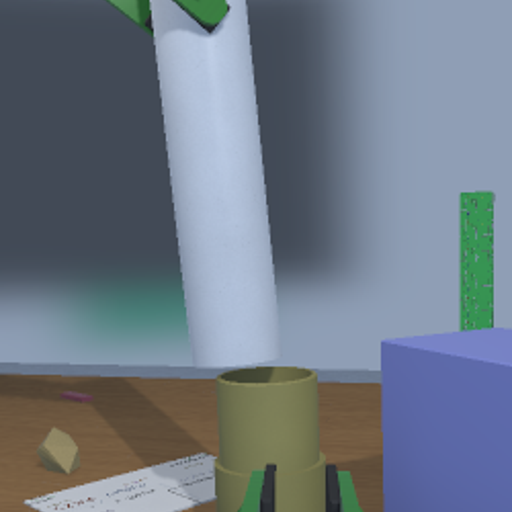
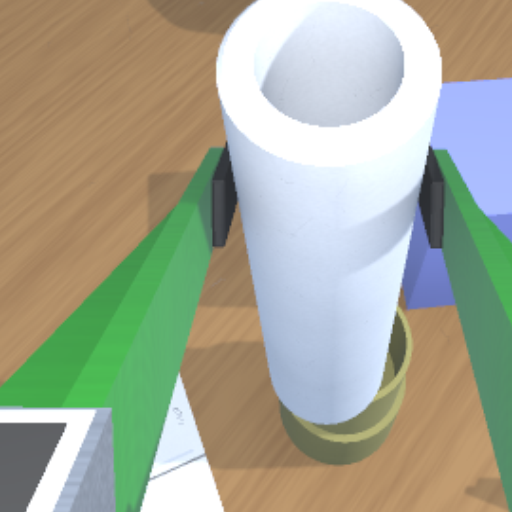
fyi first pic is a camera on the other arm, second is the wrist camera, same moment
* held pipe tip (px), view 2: [326, 362]
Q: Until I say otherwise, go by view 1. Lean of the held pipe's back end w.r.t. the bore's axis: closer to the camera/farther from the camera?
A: farther
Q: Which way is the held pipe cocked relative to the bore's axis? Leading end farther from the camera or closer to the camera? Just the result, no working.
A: closer
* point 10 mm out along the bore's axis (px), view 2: [354, 325]
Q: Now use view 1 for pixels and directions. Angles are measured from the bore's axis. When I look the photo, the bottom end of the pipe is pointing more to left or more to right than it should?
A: right
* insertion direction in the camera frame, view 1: [0.03, 0.99, 0.15]
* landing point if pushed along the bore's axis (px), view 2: [325, 368]
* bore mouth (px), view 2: [351, 339]
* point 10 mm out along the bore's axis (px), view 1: [265, 344]
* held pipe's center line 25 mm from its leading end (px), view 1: [229, 284]
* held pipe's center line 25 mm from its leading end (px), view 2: [326, 331]
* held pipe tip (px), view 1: [237, 360]
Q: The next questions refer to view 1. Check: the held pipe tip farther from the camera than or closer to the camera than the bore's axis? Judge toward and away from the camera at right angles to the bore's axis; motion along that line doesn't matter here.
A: farther
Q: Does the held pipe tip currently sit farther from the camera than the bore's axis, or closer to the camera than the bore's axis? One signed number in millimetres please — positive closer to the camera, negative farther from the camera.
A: -4.5
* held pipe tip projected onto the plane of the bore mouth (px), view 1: [238, 373]
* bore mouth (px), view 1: [266, 374]
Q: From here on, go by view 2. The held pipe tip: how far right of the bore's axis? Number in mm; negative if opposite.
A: -5.2
